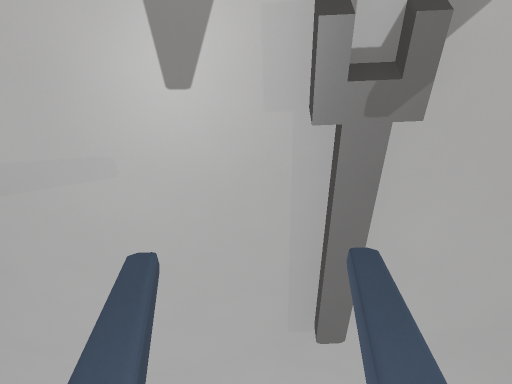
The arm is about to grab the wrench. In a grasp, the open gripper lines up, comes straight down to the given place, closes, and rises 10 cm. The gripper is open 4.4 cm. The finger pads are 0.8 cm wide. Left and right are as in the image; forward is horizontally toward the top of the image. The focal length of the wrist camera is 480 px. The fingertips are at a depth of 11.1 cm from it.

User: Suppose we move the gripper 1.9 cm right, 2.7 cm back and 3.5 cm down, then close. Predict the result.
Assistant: It's held firmly, and lifts cleanly.

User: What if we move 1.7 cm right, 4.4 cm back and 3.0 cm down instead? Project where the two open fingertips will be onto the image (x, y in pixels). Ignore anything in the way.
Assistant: (238, 260) and (366, 258)

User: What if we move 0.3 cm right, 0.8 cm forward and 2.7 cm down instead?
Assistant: (177, 153) and (348, 150)

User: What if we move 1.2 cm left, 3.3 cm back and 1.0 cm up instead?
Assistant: (127, 364) and (291, 360)

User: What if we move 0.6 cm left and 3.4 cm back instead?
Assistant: (156, 329) and (311, 326)

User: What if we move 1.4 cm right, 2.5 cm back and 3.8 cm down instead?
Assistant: (225, 206) and (360, 203)

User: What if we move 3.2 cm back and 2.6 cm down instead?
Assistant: (183, 251) and (321, 248)

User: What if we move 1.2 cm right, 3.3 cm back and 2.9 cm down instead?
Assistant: (221, 243) and (357, 240)
